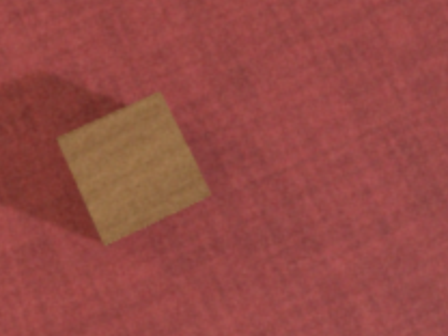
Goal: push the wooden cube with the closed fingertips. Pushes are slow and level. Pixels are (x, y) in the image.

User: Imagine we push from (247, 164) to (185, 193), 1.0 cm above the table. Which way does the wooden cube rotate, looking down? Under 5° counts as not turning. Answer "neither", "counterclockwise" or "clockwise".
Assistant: clockwise
